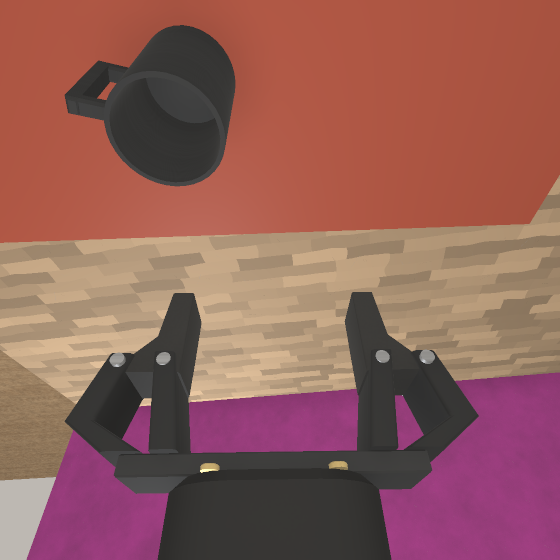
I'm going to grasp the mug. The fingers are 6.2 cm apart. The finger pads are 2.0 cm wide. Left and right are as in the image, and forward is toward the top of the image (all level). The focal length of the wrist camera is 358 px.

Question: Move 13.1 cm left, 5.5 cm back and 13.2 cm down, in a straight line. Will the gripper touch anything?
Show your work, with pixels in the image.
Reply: Path of the gripper's tip: [273, 308] to [104, 218]
Height above the table: 24.3 cm to 11.1 cm
Nothing is in the way.
Answer: No
